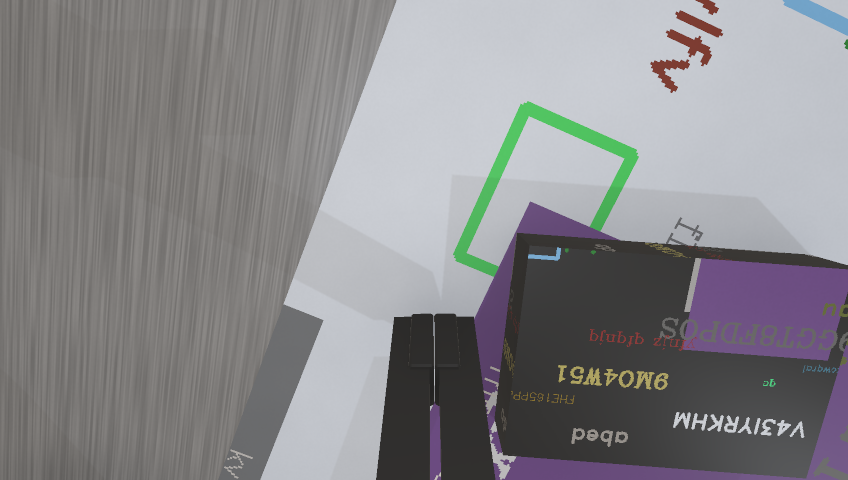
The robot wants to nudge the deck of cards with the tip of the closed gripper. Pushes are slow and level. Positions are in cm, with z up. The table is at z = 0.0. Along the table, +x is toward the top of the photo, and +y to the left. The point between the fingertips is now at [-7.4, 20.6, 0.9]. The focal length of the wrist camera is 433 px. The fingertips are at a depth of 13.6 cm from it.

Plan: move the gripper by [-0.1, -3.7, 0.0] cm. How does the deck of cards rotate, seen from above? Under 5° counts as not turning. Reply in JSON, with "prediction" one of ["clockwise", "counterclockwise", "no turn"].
{"prediction": "no turn"}

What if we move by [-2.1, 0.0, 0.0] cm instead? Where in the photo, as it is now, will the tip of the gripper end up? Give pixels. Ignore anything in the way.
[433, 393]

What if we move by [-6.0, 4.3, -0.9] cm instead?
[315, 475]
